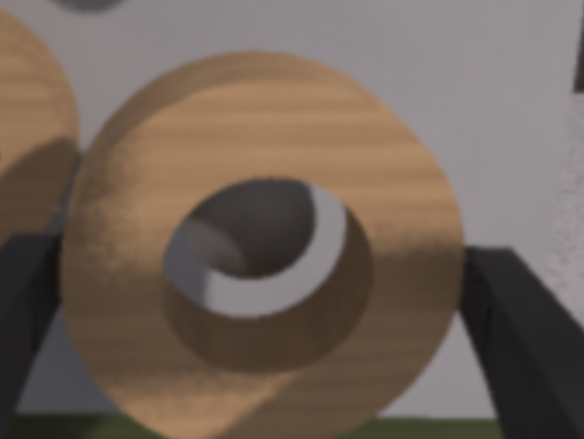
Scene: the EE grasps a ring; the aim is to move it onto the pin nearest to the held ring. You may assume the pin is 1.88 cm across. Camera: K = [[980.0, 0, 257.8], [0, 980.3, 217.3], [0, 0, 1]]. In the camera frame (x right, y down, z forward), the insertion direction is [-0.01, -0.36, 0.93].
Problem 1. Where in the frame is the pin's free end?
(250, 220)

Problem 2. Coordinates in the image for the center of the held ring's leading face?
(251, 230)

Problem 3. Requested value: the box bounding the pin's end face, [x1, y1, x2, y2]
[184, 157, 316, 279]

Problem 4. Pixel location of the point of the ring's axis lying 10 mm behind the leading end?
(260, 259)

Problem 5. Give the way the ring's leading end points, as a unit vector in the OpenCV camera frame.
[-0.13, -0.35, 0.93]

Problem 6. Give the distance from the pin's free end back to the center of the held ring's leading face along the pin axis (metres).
0.0073

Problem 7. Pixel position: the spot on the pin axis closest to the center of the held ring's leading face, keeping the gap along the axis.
(250, 240)

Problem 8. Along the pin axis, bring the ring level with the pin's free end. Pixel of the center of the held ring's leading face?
(250, 210)

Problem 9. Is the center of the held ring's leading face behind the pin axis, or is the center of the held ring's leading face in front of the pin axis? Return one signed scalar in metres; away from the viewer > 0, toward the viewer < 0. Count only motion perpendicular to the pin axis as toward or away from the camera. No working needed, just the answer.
-0.0015

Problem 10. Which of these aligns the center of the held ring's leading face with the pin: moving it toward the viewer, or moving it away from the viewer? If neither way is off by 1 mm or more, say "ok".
away

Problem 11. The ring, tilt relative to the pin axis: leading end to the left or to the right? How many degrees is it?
7 deg left

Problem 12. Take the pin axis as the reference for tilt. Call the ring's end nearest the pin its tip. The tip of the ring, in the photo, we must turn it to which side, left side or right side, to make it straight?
right

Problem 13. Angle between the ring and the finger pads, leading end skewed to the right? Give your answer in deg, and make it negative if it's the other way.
-8
